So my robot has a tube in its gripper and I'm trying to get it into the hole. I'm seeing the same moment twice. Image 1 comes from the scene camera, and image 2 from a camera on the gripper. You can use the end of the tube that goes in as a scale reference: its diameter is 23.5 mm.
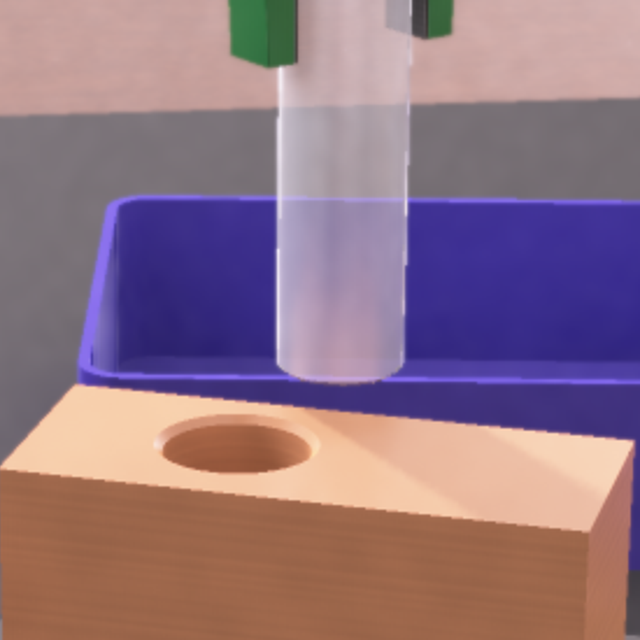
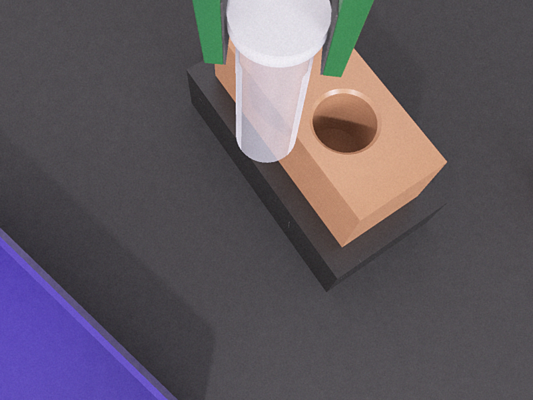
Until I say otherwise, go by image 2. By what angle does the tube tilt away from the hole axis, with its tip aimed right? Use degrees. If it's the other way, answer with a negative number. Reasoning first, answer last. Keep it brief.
Tip at (266, 135)
50 mm back along its center line: (273, 69)
If it were straight, that would be at (273, 69)
The difference has a component of 0.0 px left
At about 3.17 px/mm, that's 0.0 / 3.17 = 0.0 mm
Its tail end leans asin(0.0 / 50) = 0° that way
Answer: 0
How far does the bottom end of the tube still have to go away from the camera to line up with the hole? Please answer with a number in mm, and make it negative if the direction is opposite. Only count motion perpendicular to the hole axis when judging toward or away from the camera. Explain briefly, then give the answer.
Image 2: tip at (266, 135), hole at (345, 120)
Image 1: tip at (339, 365), hole at (237, 443)
Let g be the gap along the axis, d the offset away from image 2's camera, and s the offset to the right in image 2
s ≈ -29.5 mm
In image 2 it looks -16.1 mm out along the axis: 0.47 g + 0.88 d + 0.11 s = -16.1
In image 1 it looks 14.4 mm out along the axis: 0.93 g - 0.32 d - 0.16 s = 14.4
Solving: g = 4.5 mm, d = -17.0 mm
Answer: +17.0
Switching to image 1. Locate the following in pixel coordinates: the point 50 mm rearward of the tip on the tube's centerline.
(343, 104)
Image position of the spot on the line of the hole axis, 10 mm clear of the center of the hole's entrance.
(237, 390)
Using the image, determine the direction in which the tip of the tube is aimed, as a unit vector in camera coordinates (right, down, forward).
[0.00, 0.92, 0.40]
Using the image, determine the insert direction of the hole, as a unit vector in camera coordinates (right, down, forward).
[0.00, 0.92, 0.40]
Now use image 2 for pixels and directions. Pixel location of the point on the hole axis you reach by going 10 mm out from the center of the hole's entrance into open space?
(350, 109)
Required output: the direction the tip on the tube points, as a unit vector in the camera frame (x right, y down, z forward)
[-0.04, 0.32, 0.95]
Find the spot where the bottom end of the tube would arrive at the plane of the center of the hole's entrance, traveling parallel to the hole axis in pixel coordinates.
(265, 140)
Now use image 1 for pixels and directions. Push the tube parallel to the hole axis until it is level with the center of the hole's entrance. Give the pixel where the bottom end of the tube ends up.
(339, 388)
